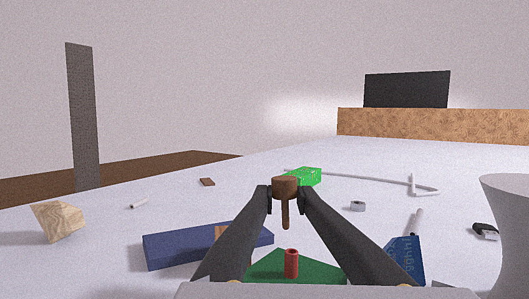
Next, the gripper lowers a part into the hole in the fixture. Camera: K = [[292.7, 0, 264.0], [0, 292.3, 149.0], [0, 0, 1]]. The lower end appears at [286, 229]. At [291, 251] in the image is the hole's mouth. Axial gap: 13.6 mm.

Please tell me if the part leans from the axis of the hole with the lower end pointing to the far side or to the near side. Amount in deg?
Near side, 2°
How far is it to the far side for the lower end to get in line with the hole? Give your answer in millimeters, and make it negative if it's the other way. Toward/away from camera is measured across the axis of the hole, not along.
-0.2
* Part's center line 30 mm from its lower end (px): [284, 181]
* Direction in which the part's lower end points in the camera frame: [0.05, 0.99, 0.10]
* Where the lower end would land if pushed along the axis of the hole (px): [285, 250]
